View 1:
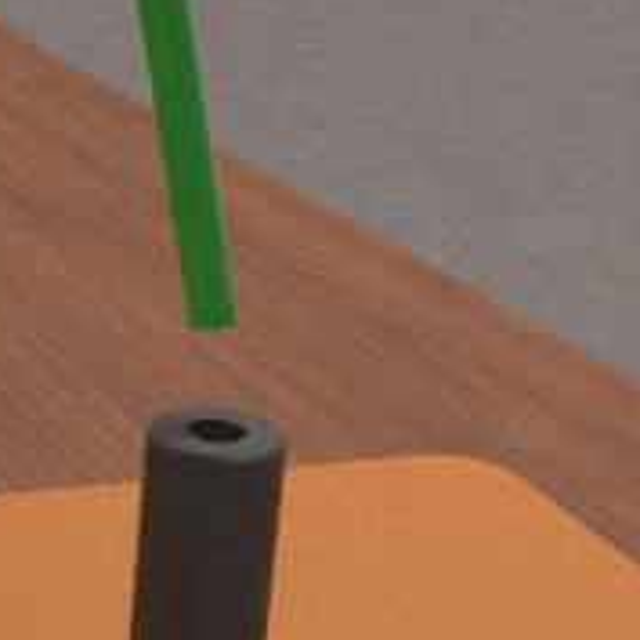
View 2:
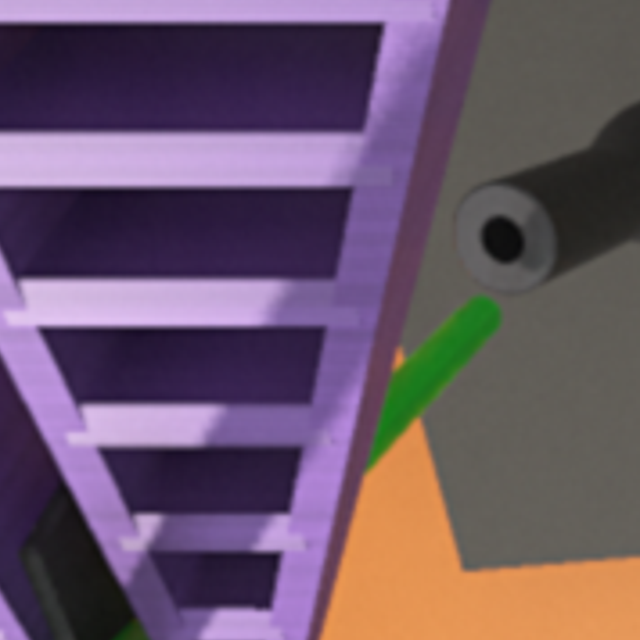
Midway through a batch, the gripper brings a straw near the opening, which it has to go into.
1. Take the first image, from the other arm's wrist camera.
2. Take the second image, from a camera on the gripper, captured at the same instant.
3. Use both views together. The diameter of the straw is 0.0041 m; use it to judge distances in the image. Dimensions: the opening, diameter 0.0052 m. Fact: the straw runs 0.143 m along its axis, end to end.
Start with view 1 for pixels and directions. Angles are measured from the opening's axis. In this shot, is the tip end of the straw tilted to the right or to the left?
It's tilted to the right.

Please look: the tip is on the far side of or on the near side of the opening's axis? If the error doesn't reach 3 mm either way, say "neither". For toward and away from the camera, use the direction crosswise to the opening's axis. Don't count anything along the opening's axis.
Far side

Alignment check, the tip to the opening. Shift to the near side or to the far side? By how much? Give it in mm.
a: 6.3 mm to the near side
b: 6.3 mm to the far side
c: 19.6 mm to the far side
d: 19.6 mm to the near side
a

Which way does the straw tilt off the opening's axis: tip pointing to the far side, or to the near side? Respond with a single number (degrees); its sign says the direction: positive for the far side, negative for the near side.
2

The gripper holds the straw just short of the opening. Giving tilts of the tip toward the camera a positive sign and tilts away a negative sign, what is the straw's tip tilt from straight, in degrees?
-2°
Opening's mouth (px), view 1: (216, 430)
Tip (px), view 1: (213, 321)
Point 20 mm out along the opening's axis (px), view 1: (238, 197)
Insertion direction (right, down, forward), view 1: [-0.05, 0.91, 0.41]
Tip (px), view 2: (482, 315)
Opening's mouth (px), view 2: (502, 239)
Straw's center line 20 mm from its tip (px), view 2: (439, 360)
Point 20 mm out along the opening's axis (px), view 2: (415, 276)
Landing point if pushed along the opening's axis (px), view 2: (511, 301)
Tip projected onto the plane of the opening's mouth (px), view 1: (206, 402)
